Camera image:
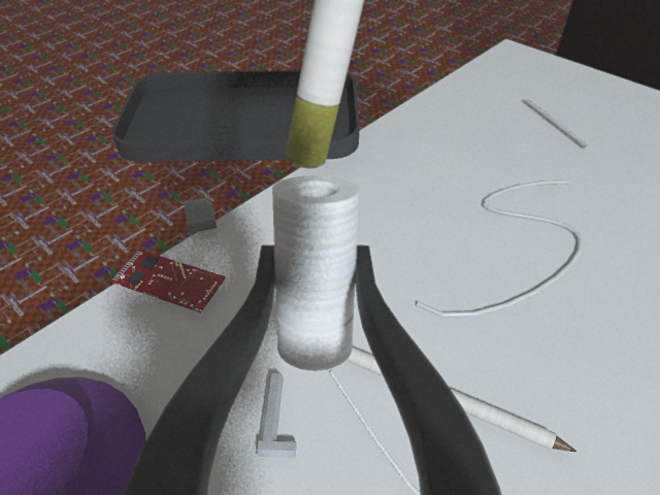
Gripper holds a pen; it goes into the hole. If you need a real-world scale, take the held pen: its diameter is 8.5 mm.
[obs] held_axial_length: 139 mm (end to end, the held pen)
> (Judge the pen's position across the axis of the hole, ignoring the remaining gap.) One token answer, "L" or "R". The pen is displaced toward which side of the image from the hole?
L

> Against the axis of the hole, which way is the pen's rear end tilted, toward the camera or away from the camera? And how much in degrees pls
Toward, 9.4°

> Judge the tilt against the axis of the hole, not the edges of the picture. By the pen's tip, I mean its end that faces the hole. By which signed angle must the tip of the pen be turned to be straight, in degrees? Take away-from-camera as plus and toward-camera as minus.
-9.4°

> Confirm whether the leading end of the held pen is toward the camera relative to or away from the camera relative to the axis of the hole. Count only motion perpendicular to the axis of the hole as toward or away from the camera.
Toward

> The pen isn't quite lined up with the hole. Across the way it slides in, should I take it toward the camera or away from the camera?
away

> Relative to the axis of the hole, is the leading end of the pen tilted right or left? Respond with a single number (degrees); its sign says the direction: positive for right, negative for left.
-11.3

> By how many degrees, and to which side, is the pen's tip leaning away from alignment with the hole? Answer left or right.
11.3 degrees, left

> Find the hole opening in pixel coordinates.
[315, 188]

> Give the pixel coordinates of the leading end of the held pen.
[304, 161]

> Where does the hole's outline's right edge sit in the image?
[336, 188]

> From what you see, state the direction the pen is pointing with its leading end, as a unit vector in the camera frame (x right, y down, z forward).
[-0.22, 0.81, 0.55]

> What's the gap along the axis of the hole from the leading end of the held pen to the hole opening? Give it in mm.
7.7 mm

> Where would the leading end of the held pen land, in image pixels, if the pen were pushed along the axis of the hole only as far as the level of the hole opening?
[305, 196]
